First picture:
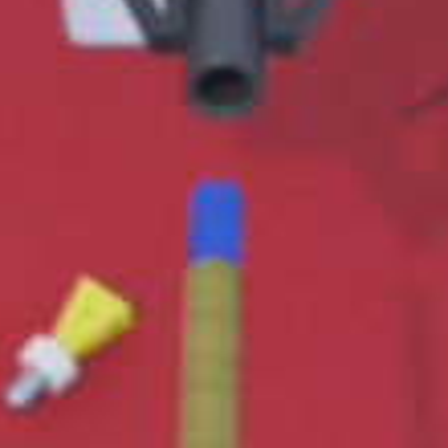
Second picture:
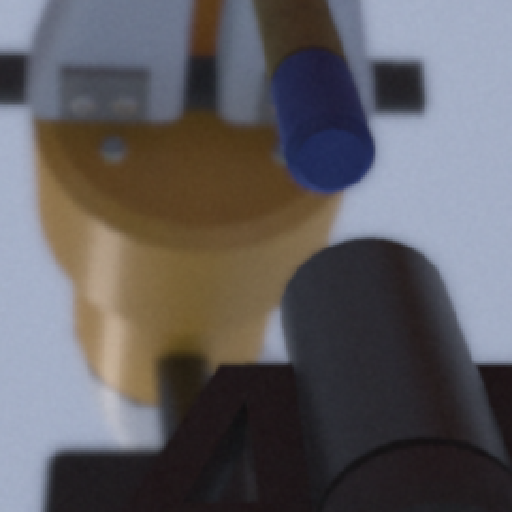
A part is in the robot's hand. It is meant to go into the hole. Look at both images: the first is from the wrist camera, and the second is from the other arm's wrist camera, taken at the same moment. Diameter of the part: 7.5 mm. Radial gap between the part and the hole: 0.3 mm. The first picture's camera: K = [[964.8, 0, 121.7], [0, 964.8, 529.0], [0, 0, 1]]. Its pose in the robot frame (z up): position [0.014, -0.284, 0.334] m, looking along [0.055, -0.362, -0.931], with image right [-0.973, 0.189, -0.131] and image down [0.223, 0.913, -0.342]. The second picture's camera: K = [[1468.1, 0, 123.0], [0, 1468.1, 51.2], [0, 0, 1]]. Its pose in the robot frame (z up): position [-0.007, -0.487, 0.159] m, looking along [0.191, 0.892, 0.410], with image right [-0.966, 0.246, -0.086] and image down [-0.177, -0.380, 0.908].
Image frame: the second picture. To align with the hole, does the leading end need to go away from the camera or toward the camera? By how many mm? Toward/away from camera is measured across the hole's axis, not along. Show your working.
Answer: Leading end at (332, 159), hole at (363, 306)
Gap along the axis ≈ 15.0 mm
Pushed straight in, it lands at (359, 257)
Its miss has a component of 48.3 px toward the camera
Scale that way ≈ 11.65 px/mm
Offset = 48.3 / 11.65 = 4.1 mm
Final answer: away, 4.1 mm
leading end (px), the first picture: (214, 192)
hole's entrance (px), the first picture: (222, 92)
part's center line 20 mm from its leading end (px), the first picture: (211, 307)
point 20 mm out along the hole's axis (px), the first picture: (219, 201)
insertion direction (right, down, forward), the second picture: [0.00, 0.40, -0.91]
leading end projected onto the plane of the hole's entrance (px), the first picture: (217, 113)
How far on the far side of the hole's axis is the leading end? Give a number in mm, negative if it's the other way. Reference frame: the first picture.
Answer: 4.1
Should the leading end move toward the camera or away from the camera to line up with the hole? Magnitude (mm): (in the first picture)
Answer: toward, 4.1 mm
